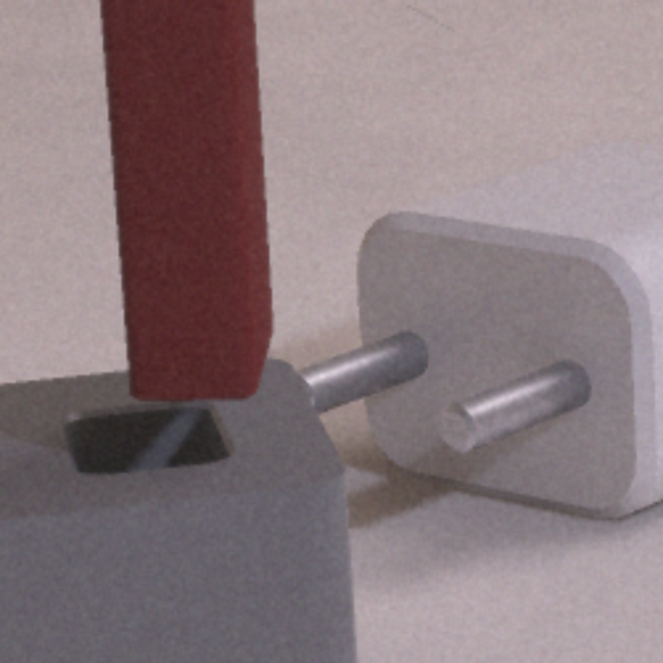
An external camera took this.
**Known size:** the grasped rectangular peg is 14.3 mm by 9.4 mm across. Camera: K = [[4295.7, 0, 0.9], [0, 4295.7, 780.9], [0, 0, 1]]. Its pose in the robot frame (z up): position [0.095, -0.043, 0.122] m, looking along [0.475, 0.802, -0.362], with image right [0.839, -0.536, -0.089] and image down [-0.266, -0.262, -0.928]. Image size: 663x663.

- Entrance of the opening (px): (145, 436)
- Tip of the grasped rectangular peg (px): (203, 364)
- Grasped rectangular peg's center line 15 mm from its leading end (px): (190, 174)
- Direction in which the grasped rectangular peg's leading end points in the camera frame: [0.09, 0.88, 0.47]
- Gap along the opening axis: 6.2 mm
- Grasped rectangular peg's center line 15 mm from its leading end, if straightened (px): (188, 167)
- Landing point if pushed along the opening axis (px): (209, 443)
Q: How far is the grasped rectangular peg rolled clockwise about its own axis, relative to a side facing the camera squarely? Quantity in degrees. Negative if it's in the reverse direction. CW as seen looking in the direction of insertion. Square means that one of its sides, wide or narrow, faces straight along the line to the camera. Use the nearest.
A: 8.3
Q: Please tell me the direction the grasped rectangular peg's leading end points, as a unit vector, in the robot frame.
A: [0.06, 0.10, -0.99]
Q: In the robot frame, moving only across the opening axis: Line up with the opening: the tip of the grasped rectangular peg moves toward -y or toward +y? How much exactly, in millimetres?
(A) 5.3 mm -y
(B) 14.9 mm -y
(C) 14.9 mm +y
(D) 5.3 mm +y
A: D
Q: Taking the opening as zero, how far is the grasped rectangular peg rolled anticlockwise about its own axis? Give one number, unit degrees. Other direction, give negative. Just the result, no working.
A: -14.1
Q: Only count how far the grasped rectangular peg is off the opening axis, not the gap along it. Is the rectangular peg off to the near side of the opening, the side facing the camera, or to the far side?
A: near
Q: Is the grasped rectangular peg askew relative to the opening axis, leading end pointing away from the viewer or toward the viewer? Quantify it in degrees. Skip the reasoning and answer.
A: 6.7° away
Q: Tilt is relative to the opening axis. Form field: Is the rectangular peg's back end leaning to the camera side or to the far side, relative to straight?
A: The back end leans 6.7° to the camera side.
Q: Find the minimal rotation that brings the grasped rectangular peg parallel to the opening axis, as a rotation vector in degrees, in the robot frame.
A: [-6, 3, 0]
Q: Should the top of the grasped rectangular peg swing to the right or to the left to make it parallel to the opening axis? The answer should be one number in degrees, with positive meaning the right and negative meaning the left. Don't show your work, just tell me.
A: -0.3
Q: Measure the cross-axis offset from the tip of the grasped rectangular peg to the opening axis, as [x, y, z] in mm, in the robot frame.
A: [-2.2, 5.3, 0.0]
